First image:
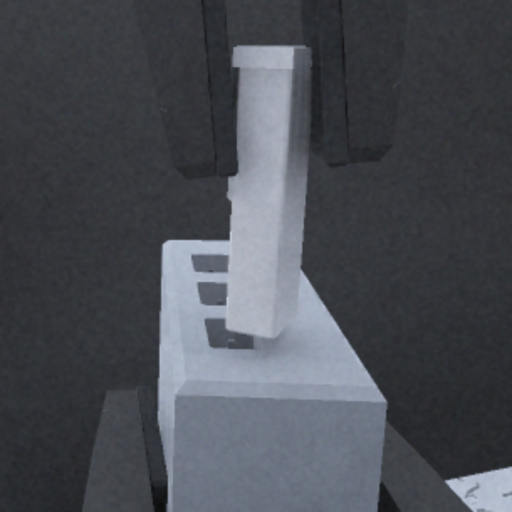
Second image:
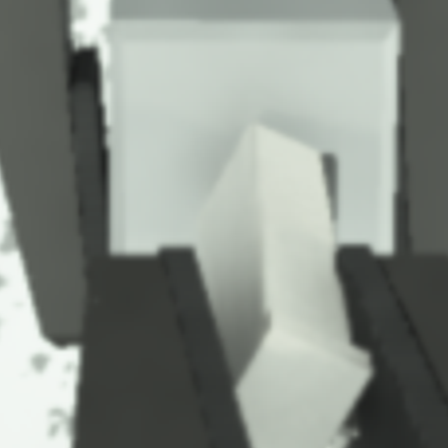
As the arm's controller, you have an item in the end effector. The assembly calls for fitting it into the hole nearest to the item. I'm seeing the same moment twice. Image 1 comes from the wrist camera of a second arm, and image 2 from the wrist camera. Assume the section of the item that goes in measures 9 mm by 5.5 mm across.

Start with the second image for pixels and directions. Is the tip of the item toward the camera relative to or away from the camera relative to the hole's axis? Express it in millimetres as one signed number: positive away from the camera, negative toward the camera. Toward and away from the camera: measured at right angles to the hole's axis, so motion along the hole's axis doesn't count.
-3.3

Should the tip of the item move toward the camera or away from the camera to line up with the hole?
away

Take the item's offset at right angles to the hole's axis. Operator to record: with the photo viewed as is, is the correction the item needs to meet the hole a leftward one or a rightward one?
Rightward

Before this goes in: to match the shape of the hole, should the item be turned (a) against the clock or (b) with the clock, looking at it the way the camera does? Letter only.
a

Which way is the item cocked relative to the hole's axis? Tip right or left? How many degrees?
right, 1 deg

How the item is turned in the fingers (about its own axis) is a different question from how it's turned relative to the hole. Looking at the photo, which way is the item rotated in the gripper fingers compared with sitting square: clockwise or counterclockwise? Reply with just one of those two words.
clockwise

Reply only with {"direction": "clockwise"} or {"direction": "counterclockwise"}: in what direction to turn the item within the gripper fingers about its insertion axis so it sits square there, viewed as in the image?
{"direction": "counterclockwise"}
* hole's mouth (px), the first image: [233, 333]
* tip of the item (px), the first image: [262, 323]
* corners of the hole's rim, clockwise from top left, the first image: [203, 317], [254, 319], [265, 349], [209, 348]
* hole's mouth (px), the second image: [294, 213]
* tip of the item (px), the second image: [257, 188]
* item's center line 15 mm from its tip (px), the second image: [266, 293]
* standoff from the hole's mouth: 2.4 mm
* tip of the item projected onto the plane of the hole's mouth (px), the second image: [256, 173]
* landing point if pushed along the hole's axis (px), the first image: [261, 343]

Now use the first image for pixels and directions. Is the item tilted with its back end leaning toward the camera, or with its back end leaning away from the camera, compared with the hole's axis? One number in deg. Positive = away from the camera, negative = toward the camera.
0

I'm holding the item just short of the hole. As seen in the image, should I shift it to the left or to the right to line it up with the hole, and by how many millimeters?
To the left, 3.1 mm

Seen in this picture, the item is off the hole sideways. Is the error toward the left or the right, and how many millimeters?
Toward the right, 3.1 mm
